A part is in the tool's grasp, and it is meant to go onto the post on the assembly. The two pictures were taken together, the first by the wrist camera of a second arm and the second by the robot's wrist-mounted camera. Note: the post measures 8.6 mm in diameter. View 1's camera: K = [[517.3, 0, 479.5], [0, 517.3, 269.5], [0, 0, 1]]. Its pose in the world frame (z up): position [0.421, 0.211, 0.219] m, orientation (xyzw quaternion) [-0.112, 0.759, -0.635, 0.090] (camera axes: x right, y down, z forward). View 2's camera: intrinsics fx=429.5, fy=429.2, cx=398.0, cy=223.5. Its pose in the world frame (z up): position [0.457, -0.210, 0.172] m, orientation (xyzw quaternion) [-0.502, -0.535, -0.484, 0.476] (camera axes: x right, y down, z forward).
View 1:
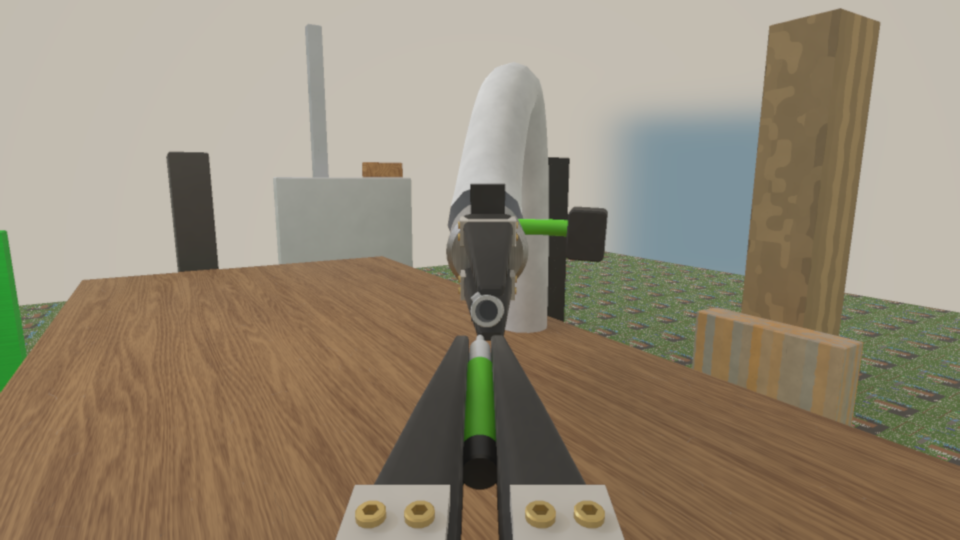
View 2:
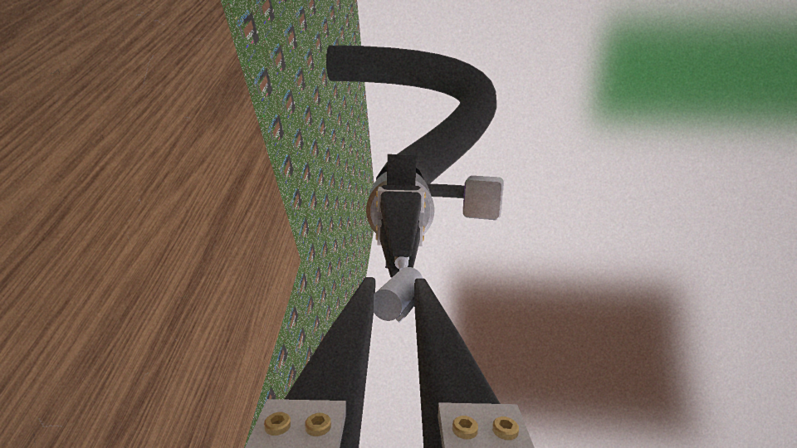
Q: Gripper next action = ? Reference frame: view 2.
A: Swing the part's tail end 18° to the right and 5° away from the viewer, pivoting on its leading end. Move the part 4 mm to the left and 3 mm away from the viewer. Then guide it straight on.
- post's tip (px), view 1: (480, 338)
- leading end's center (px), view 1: (486, 311)
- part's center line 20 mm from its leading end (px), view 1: (488, 310)
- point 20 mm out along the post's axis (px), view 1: (480, 320)
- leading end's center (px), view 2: (409, 280)
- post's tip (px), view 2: (401, 270)
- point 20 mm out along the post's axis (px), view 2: (402, 284)
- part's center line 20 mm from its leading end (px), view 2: (396, 294)
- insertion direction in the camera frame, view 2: [0.00, -0.26, 0.97]
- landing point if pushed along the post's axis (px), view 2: (408, 265)
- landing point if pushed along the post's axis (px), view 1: (487, 329)

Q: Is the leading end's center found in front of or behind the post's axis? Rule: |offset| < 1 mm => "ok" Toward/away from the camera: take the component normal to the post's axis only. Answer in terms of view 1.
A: in front

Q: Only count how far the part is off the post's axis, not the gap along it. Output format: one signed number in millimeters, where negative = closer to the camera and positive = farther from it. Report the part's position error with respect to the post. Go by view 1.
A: -4

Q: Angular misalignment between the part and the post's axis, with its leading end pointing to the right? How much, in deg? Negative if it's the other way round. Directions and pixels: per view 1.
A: -3

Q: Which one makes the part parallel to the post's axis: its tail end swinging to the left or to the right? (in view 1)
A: left
